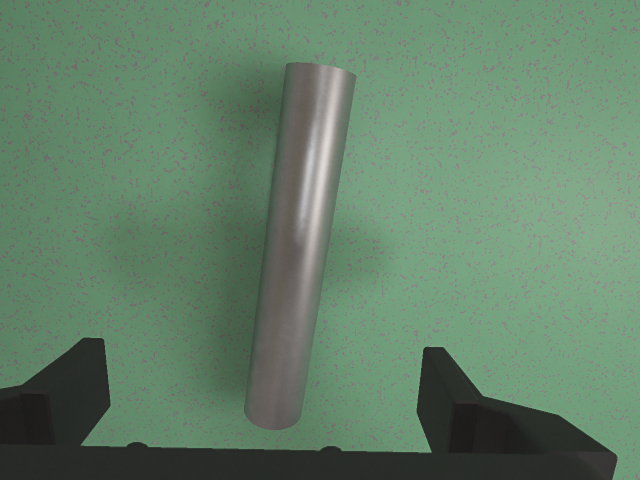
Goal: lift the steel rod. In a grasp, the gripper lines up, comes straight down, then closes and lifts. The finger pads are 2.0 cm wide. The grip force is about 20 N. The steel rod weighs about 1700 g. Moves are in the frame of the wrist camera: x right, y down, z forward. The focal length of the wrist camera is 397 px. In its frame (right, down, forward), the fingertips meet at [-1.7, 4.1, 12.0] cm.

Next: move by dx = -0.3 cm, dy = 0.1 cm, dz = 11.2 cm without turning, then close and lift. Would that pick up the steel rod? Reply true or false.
false
